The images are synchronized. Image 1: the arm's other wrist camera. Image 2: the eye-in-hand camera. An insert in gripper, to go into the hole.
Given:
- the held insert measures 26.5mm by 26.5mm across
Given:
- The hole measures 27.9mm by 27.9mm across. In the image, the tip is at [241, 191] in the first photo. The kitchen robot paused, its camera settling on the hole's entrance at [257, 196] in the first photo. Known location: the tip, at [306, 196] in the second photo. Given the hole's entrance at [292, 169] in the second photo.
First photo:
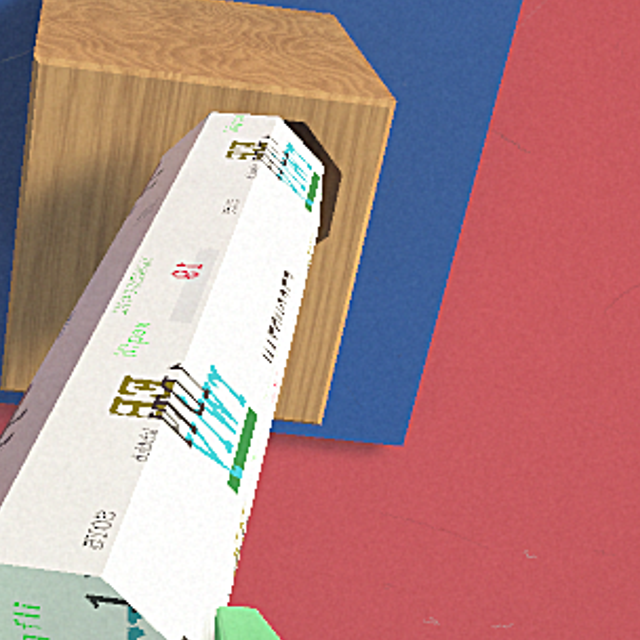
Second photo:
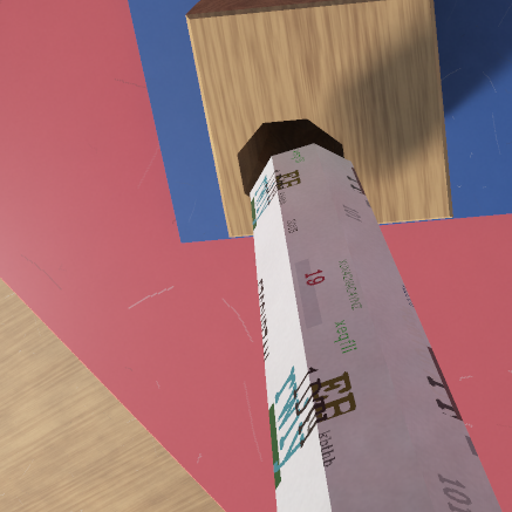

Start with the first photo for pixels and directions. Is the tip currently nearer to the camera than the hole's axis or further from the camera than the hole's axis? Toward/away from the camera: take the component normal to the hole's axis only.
nearer

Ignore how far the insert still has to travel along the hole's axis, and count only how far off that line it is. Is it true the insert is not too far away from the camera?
Yes
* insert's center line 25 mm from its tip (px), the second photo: [318, 240]
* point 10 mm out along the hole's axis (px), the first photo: [263, 215]

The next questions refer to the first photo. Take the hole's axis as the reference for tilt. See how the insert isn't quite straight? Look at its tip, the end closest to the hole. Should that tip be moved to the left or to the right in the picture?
Left

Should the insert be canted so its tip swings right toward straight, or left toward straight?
Left
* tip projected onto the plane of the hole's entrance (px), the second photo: [311, 179]
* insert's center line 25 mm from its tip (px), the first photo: [218, 248]
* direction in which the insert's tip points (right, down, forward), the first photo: [0.22, -0.49, 0.84]
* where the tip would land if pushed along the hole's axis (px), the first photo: [235, 174]

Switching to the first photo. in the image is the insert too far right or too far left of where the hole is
too far left

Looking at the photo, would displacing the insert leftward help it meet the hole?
No
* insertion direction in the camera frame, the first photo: [-0.01, -0.48, 0.88]

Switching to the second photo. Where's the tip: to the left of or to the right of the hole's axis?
right

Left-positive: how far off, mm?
-5 mm

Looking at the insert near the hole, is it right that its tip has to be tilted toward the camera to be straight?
Yes

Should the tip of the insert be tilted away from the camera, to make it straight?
No
